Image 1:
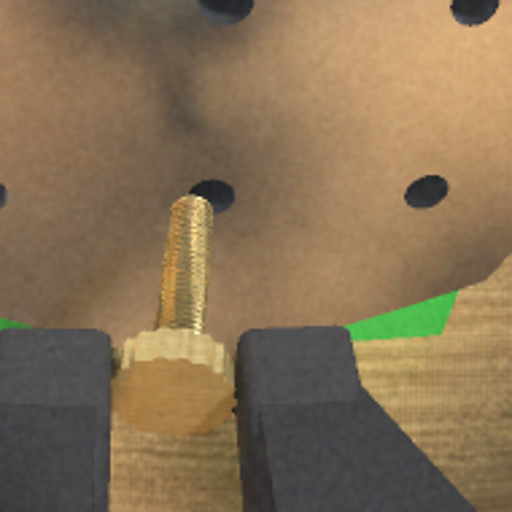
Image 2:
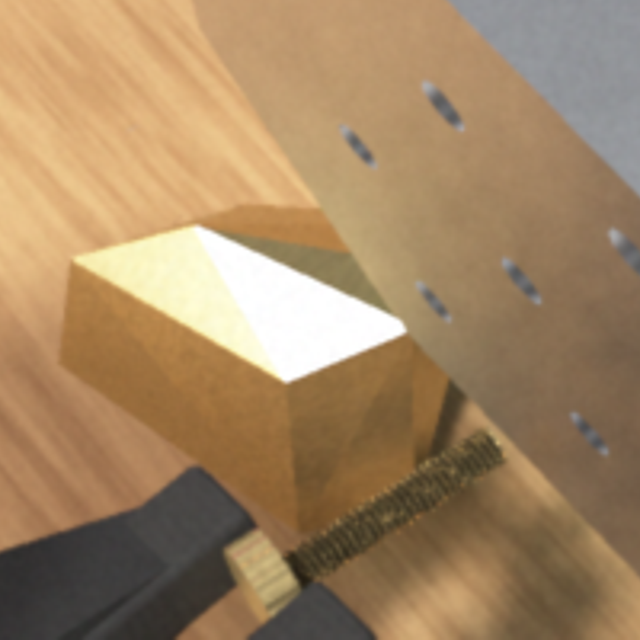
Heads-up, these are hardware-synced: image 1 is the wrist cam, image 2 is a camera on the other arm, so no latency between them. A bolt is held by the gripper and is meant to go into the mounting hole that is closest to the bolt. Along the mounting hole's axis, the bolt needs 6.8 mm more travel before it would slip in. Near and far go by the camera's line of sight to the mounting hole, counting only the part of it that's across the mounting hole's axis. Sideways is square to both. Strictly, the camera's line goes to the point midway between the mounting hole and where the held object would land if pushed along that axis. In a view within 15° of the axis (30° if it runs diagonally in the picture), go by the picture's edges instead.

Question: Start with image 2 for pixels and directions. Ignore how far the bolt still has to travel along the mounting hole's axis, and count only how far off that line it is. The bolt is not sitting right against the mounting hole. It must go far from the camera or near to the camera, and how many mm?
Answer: Far from the camera, by 2 mm.
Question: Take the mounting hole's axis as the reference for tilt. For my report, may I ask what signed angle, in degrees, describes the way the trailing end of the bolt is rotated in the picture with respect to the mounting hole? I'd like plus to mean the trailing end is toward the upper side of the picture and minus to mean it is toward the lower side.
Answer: +8.3°
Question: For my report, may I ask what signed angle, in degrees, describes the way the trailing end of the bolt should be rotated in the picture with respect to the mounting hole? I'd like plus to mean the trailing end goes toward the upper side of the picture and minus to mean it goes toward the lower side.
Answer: -8.3°
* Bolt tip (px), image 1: (192, 211)
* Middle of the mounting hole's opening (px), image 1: (211, 197)
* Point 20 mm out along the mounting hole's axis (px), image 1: (225, 354)
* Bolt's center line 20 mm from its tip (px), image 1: (174, 375)
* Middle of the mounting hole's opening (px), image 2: (589, 434)
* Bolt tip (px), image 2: (496, 443)
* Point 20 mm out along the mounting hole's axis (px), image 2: (402, 596)
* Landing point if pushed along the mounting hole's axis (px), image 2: (558, 389)
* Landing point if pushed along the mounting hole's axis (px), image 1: (188, 163)
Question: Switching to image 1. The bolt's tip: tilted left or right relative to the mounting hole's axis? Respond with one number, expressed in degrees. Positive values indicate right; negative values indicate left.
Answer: +6.0
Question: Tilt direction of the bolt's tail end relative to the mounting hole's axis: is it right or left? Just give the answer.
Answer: Left
